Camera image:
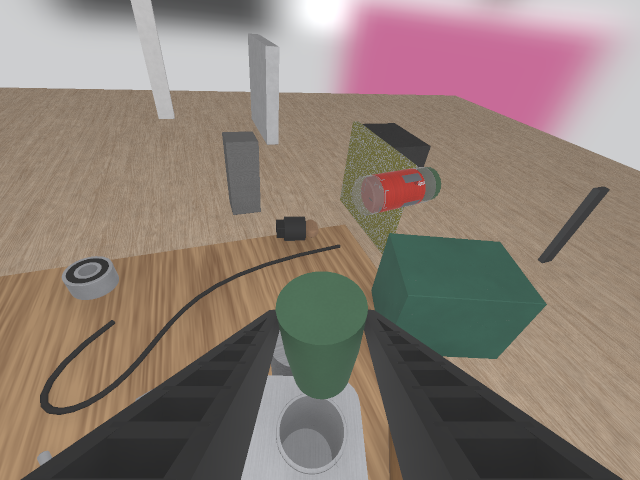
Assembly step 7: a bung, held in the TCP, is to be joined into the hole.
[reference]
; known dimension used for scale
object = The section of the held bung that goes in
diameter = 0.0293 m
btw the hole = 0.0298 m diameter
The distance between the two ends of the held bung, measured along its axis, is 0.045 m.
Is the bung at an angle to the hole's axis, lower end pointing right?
yes
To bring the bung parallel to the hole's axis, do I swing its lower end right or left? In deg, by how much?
left, 6 degrees
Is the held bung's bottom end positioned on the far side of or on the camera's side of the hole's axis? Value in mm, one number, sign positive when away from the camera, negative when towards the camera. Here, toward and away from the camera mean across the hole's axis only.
+13.7
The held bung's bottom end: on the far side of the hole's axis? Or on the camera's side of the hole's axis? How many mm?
far side, 13.7 mm
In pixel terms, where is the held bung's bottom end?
(321, 369)
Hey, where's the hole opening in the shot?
(312, 429)
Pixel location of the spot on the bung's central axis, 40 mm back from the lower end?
(321, 312)
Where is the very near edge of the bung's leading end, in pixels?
(315, 398)
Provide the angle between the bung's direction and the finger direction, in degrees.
59 degrees
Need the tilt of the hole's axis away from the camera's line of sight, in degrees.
19 degrees
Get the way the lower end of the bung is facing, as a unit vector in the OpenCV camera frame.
[0.00, 0.77, 0.64]
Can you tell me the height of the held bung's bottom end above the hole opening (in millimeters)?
28.6 mm
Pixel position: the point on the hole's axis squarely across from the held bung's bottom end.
(318, 402)
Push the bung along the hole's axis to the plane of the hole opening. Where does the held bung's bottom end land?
(315, 398)
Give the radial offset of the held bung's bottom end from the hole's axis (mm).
13.8 mm
